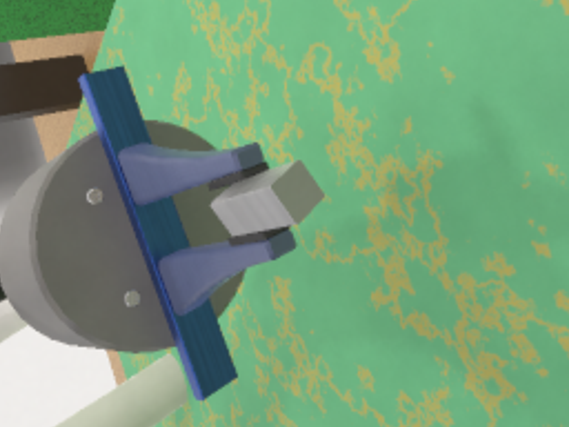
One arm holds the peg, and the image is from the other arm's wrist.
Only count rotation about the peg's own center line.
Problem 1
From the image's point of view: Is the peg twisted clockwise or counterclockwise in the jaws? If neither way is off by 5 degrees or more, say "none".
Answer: counterclockwise
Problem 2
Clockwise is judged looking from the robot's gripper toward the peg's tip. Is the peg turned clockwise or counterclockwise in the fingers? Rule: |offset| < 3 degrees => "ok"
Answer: clockwise
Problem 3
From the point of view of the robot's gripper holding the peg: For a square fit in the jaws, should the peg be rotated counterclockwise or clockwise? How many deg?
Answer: counterclockwise, 17.3 degrees
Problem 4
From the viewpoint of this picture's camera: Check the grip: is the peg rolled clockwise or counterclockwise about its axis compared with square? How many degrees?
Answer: counterclockwise, 17.3 degrees
